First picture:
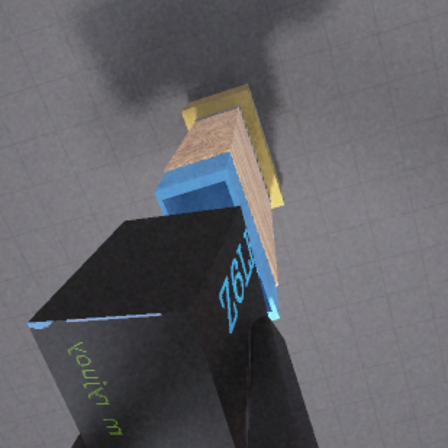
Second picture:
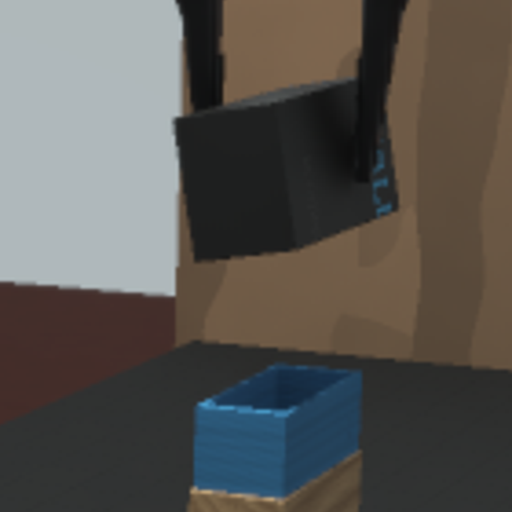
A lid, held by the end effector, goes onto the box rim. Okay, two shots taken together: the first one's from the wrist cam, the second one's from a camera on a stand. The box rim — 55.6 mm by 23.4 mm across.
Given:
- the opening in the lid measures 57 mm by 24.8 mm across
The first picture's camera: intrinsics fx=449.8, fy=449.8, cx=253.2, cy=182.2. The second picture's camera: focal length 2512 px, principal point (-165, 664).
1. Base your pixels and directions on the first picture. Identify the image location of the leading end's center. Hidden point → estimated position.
(214, 323)

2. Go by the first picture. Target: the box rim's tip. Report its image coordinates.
(219, 258)

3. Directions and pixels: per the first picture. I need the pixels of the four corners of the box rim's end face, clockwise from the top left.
(153, 191), (226, 169), (279, 318), (214, 336)

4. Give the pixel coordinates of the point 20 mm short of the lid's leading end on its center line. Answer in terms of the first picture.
(189, 389)

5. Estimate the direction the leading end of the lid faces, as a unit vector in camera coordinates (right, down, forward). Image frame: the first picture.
[0.18, -0.38, 0.91]

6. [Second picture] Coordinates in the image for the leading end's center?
(299, 235)

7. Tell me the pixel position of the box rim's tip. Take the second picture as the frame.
(281, 388)

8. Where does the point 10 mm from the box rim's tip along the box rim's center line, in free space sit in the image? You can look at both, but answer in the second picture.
(282, 349)

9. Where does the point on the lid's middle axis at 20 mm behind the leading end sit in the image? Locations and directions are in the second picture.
(287, 155)

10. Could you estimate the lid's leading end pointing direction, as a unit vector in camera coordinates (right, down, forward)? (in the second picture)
[0.19, 0.95, 0.23]

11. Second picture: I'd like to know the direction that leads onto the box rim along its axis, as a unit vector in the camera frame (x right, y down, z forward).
[0.02, 0.95, 0.32]

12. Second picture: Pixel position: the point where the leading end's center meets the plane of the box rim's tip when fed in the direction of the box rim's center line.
(293, 387)

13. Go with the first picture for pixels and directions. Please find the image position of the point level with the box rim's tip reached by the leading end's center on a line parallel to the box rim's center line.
(224, 249)

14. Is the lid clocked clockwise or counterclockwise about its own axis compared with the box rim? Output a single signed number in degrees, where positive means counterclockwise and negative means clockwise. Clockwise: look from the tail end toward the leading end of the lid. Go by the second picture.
-5.5

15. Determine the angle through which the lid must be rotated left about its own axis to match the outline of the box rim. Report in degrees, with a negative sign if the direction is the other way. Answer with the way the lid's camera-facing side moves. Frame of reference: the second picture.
-5.5

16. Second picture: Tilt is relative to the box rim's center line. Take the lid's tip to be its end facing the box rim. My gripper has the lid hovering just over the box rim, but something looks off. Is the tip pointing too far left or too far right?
Too far right.

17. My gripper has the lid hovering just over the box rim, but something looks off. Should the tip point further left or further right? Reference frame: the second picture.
Further left.

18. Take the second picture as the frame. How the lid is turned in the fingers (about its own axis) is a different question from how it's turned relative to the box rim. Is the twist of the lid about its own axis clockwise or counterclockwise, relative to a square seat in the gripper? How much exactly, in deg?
18.5 deg clockwise

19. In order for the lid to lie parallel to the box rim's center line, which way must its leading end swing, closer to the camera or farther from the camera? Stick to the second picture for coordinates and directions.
Farther

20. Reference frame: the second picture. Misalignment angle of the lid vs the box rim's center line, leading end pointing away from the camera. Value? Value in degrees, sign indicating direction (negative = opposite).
-3.1

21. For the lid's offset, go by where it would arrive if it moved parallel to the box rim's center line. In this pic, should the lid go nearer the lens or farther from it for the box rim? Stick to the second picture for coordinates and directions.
Nearer

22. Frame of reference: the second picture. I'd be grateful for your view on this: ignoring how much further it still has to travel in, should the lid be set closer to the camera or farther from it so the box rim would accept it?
closer

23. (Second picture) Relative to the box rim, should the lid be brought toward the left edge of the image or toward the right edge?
It should be brought toward the left edge.

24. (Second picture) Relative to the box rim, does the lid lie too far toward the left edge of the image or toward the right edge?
It lies too far toward the right edge.
